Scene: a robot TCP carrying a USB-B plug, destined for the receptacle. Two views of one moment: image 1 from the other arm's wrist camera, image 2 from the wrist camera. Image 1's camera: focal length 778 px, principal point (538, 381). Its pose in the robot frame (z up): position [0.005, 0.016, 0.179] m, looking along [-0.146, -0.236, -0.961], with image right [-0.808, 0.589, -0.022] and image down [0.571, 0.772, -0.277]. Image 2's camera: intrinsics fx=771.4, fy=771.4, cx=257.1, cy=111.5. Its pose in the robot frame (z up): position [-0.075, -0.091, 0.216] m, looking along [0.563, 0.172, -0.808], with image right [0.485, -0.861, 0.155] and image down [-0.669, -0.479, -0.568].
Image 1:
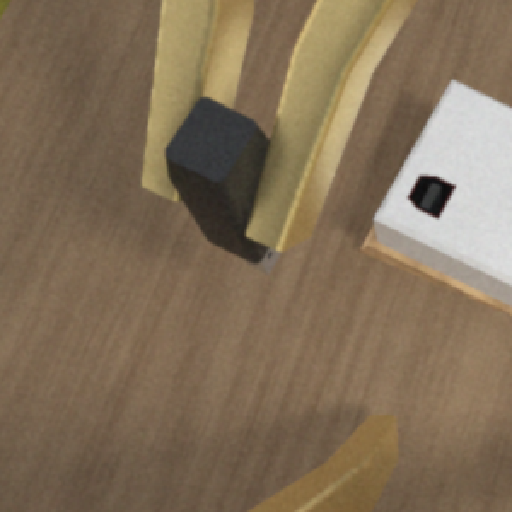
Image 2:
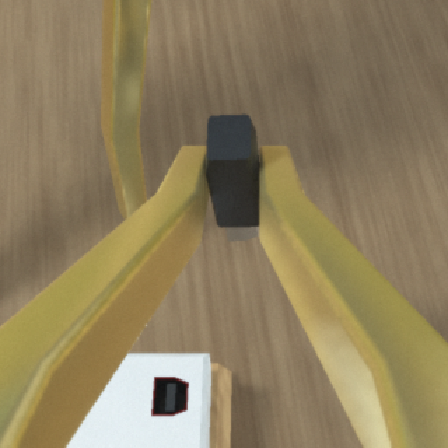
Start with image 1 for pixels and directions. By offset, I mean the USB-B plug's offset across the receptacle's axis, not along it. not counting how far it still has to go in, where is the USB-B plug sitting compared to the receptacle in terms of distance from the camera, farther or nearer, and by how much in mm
nearer, 14 mm
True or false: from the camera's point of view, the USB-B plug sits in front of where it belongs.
True
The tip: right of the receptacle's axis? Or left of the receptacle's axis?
Left
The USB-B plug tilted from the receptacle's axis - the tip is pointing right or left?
Left
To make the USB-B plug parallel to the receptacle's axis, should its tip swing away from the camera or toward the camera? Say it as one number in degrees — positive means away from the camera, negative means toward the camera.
-1
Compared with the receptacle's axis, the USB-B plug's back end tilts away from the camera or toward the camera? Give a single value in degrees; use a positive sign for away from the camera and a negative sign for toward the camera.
-1
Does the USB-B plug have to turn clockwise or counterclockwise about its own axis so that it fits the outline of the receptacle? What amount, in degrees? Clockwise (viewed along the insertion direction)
0°
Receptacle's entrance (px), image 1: (430, 194)
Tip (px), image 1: (261, 249)
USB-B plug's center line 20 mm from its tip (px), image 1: (241, 204)
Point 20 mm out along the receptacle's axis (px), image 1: (429, 150)
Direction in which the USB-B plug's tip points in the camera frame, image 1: [-0.18, 0.20, 0.96]
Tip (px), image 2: (243, 226)
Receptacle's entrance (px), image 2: (170, 396)
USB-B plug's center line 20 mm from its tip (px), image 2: (236, 187)
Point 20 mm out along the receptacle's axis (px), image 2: (162, 371)
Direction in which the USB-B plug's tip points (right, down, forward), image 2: [0.06, 0.56, 0.83]
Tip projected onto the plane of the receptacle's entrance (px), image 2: (244, 264)
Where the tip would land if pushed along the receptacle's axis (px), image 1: (285, 289)
